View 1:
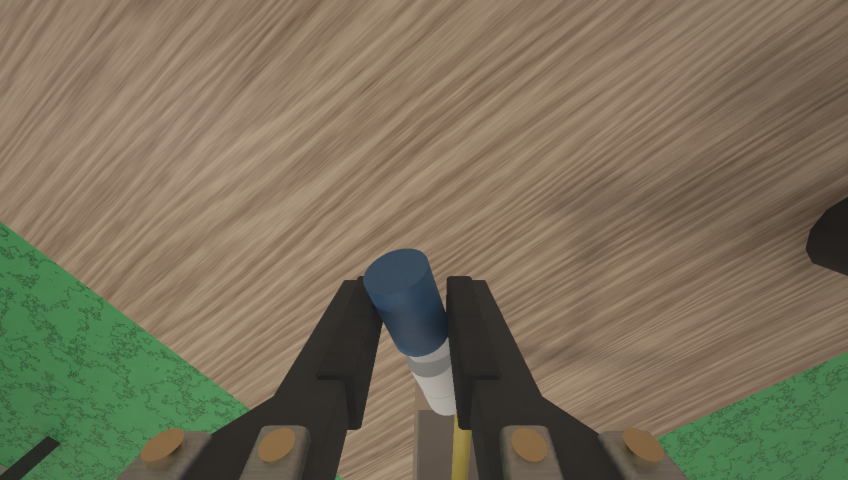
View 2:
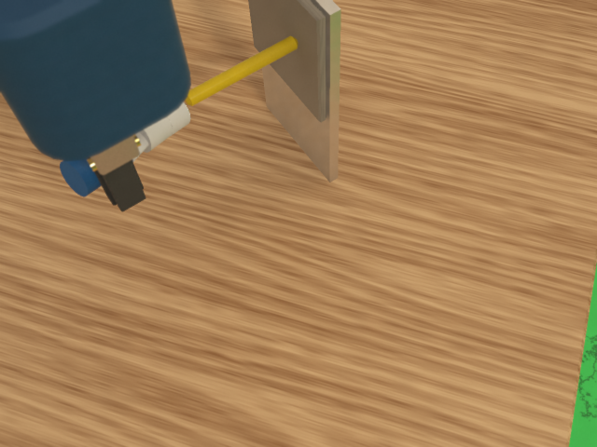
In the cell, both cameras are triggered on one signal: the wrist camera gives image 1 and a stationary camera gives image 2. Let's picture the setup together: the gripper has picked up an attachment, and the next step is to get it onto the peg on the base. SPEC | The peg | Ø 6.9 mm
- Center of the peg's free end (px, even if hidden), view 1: (464, 393)
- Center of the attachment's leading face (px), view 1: (448, 393)
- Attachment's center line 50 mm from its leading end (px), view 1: (405, 294)
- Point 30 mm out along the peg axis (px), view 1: (469, 327)
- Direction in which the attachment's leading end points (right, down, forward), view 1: [0.26, 0.79, 0.55]
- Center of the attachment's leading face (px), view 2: (179, 109)
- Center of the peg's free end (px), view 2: (185, 101)
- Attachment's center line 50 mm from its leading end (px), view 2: (90, 168)
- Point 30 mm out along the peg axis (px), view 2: (127, 132)
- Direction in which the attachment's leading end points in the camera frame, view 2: [0.63, -0.56, 0.54]
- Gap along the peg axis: 6.2 mm
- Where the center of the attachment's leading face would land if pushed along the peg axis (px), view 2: (191, 103)
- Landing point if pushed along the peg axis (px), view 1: (447, 407)

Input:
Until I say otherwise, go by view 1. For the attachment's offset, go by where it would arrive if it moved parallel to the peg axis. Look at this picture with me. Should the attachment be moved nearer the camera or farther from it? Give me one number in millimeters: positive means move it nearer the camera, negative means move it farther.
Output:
-6.6 mm

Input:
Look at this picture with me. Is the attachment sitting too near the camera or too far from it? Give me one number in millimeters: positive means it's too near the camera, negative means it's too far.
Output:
+6.6 mm

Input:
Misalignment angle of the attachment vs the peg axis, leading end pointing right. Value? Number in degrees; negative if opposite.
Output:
13

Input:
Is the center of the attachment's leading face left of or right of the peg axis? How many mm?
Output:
Left, 6.0 mm

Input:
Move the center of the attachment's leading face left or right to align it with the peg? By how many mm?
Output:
Right, 6.0 mm

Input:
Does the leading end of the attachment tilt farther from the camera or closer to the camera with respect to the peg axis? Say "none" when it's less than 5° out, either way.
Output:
Farther

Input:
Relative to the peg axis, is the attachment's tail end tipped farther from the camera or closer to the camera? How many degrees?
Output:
Closer, 16°

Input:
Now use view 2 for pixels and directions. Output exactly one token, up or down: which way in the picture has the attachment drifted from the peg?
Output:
down

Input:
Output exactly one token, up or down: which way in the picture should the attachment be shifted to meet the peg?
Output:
up
